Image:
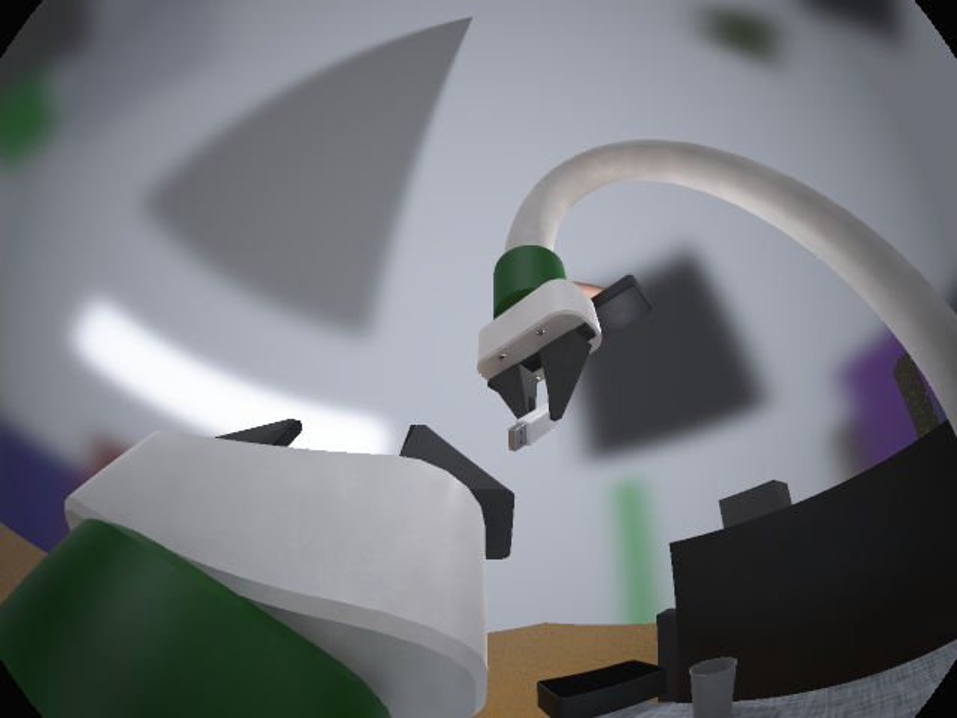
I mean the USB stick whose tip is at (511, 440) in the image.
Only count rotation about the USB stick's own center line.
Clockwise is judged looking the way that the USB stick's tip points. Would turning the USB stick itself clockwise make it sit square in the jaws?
Yes
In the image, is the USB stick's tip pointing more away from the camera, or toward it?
Toward
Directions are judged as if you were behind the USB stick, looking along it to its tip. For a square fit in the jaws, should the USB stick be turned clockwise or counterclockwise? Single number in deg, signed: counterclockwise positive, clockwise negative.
-28.5
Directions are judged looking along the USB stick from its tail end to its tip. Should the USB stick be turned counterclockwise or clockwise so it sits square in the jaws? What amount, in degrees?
28.5° clockwise
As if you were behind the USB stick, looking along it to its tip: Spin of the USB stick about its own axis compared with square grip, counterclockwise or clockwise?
Counterclockwise
